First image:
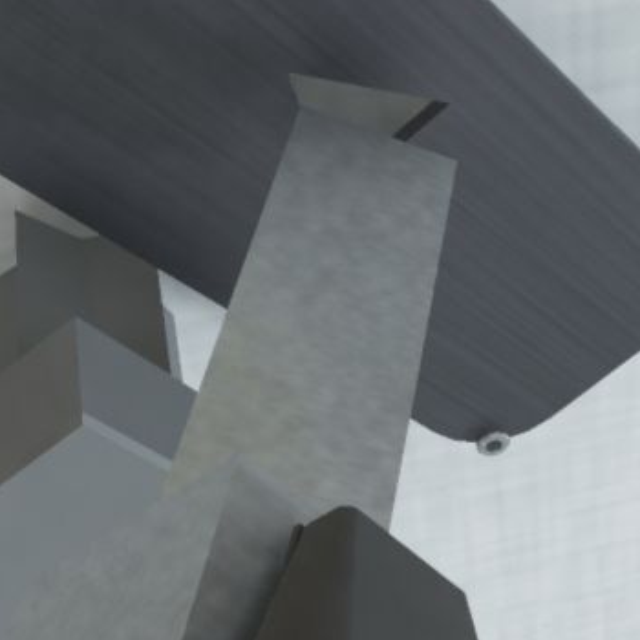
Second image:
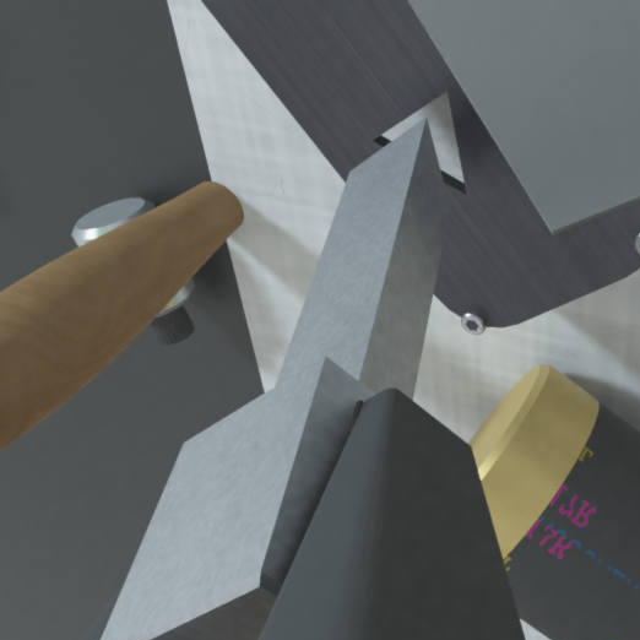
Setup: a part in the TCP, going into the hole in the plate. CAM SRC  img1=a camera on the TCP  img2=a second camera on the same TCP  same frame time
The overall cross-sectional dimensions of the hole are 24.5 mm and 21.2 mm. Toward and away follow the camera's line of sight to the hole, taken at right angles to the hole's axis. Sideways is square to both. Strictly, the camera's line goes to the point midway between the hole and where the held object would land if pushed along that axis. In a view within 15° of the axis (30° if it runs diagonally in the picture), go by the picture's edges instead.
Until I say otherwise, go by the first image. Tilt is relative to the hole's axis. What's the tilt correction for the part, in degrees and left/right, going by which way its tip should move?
17° left

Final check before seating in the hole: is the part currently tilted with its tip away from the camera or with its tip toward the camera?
It is tilted with its tip 8° away from the camera.
